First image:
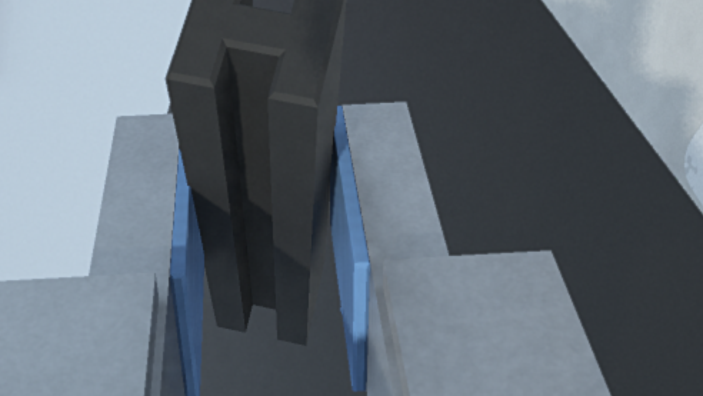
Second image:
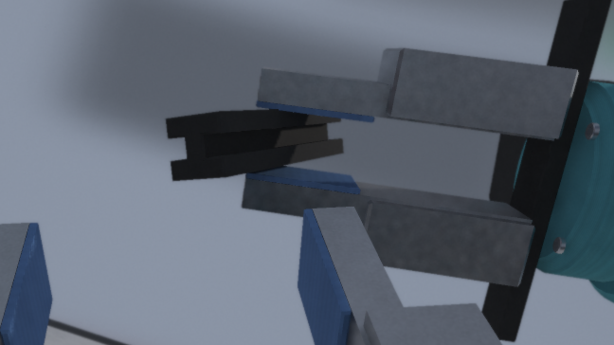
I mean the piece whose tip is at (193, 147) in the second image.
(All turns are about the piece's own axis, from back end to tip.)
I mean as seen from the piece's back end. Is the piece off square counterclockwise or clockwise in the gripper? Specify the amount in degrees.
16° clockwise
